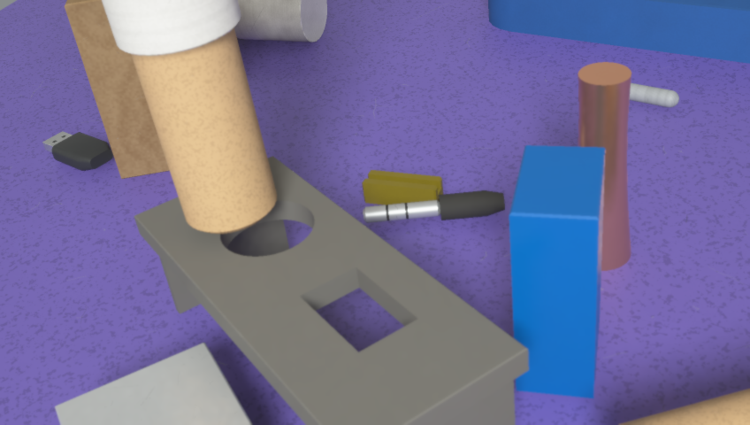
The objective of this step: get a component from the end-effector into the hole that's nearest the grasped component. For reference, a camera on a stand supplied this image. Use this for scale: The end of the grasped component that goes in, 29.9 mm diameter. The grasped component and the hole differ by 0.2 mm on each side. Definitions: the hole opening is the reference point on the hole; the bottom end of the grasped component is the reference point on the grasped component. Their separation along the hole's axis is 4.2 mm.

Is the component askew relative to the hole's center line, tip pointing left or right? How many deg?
right, 2 degrees
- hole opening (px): (267, 227)
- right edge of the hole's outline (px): (313, 216)
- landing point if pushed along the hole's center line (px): (235, 220)
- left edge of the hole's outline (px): (220, 238)
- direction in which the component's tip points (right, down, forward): [0.15, 0.82, 0.56]
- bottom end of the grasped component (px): (232, 209)
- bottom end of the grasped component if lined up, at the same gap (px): (264, 216)
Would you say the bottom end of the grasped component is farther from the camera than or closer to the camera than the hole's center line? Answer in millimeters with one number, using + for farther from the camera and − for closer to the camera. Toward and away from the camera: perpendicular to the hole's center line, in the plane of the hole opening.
8.4
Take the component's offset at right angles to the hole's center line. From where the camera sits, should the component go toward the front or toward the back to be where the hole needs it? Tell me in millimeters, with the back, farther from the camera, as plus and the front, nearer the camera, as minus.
-8.4 mm
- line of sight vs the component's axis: 58 degrees
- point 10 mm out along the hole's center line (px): (261, 201)
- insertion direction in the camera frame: [0.12, 0.82, 0.56]
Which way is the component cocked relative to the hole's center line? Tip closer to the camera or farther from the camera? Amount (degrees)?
closer, 1 degree
